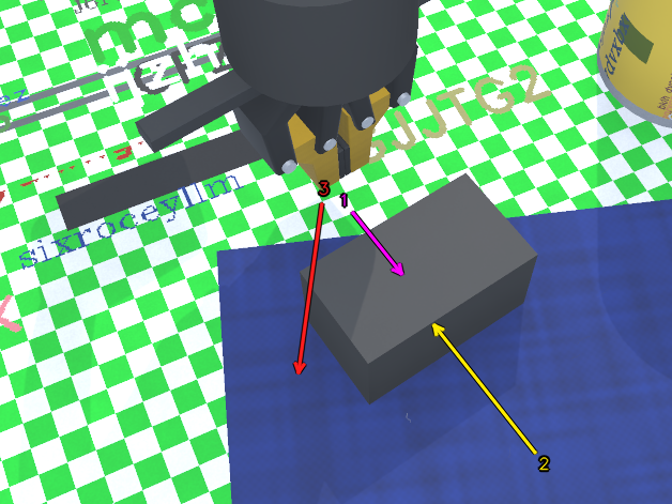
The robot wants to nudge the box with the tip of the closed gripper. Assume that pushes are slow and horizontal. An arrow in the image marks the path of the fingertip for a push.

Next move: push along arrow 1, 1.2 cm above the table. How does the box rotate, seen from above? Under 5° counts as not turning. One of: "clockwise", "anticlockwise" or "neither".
neither
